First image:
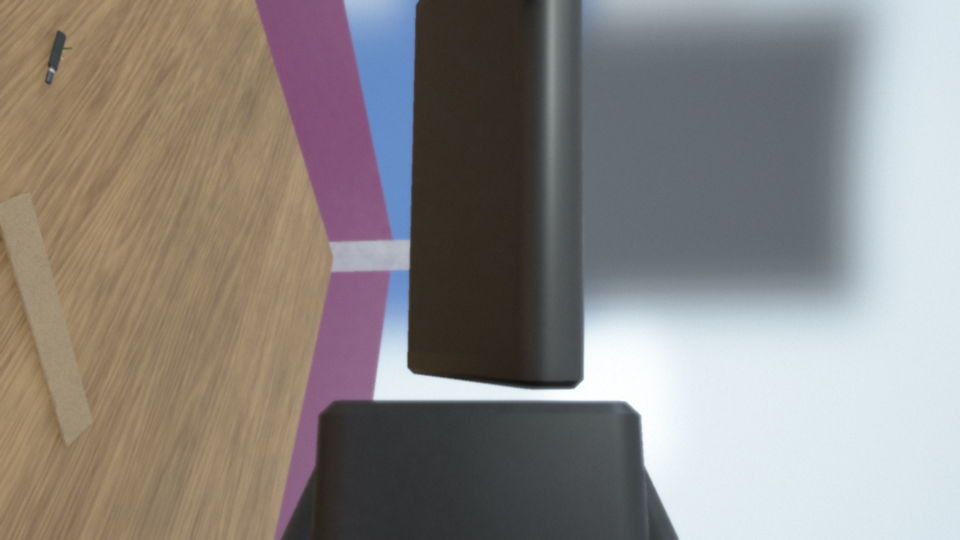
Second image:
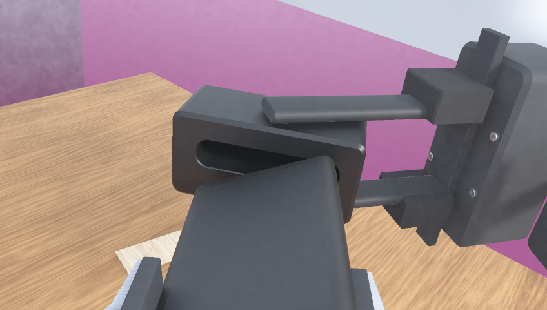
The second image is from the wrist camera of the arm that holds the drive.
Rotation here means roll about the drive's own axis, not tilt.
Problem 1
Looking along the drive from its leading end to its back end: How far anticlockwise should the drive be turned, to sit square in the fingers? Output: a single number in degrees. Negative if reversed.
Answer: 19

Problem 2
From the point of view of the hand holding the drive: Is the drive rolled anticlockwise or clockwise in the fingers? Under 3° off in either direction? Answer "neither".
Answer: Anticlockwise

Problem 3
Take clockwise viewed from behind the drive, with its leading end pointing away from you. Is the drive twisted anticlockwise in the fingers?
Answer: Yes

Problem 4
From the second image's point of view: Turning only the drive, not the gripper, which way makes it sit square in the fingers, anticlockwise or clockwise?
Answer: Clockwise
